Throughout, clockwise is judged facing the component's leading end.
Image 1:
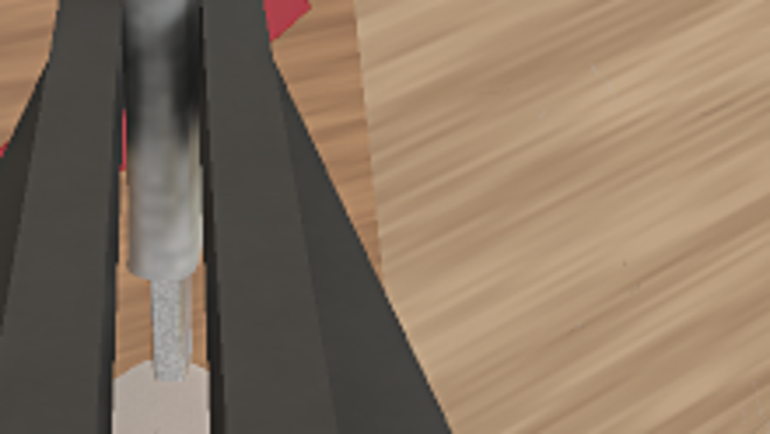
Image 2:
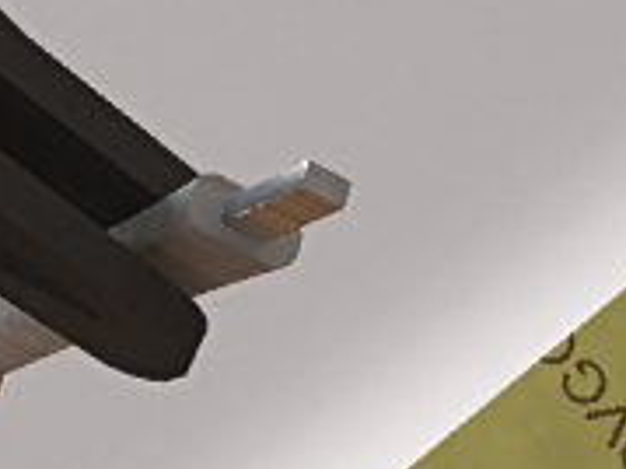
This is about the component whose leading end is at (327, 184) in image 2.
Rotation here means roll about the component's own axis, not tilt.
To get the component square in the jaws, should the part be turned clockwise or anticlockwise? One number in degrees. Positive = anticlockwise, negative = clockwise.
-9
